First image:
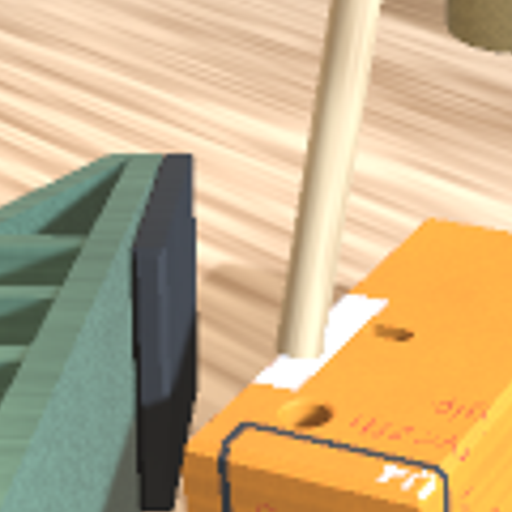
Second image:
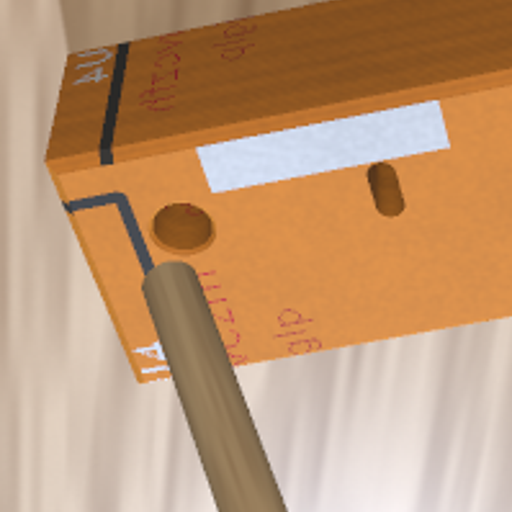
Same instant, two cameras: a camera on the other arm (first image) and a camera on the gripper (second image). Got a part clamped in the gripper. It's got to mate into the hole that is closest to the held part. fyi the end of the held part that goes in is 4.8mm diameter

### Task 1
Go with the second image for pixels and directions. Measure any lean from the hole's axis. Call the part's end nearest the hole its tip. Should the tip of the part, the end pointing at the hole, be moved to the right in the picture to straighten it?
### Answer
Yes
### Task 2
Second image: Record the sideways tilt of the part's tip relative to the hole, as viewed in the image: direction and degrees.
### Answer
Left, 17°
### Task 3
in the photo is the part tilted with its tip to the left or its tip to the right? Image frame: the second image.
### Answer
left
